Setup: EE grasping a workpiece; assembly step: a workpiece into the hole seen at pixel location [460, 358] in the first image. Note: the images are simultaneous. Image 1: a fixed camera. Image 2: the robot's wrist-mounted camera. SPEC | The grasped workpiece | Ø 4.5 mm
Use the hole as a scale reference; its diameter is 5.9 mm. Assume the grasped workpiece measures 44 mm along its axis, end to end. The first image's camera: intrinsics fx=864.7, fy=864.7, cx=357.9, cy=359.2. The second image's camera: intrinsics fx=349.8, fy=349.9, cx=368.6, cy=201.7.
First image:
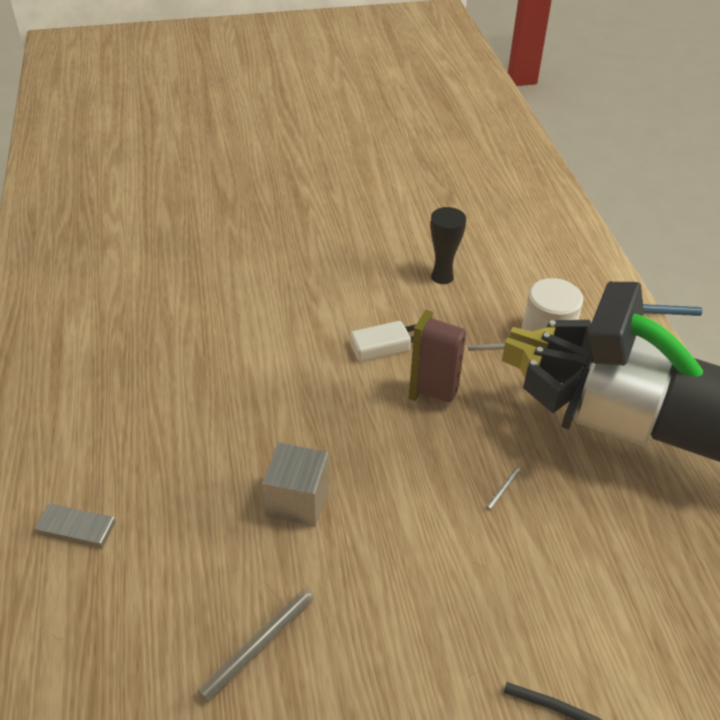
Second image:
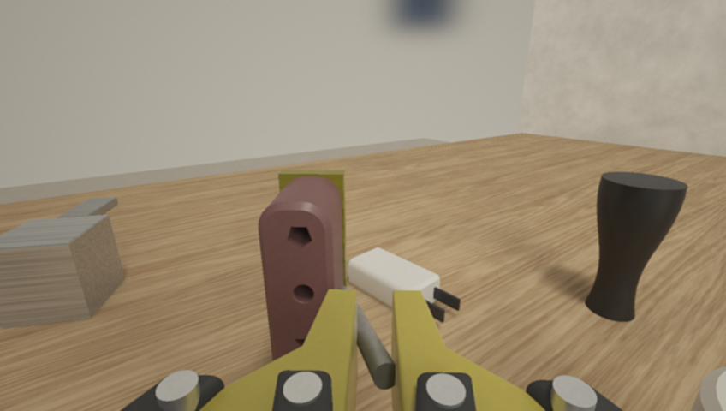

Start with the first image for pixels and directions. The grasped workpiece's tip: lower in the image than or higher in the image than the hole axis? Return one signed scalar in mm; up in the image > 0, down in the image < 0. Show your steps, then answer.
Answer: Tip at [468, 348], hole at [460, 358]
Gap along the axis ≈ 1.8 mm
Pushed straight in, it lands at [466, 347]
Its miss has a component of 12.2 px up in the image
Scale that way ≈ 1.31 px/mm
Offset = 12.2 / 1.31 = 9.3 mm
=> 9.3

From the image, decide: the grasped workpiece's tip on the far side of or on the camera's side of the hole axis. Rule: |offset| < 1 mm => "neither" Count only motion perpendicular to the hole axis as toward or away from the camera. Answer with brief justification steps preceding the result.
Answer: The first image: tip at [468, 348], hole at [460, 358]
The second image: tip at [343, 293], hole at [303, 293]
Let g be the gap along the axis, d the offset away from the first image's camera, and s the offset downward in the first image
s ≈ -9.4 mm
In the first image it looks 3.1 mm out along the axis: 0.98 g + 0.19 d = 3.1
In the second image it looks 10.6 mm across the axis (right is positive): 0.9 d - 0.44 s = 10.6
Solving: g = 1.8 mm, d = 7.2 mm
=> Far side
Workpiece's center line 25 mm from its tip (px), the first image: [500, 346]
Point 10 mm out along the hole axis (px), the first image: [472, 362]
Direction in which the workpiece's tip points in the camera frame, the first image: [-0.95, 0.05, 0.31]
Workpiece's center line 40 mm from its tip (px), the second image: [380, 364]
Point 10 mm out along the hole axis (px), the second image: [296, 315]
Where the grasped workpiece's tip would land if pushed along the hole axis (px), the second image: [343, 290]
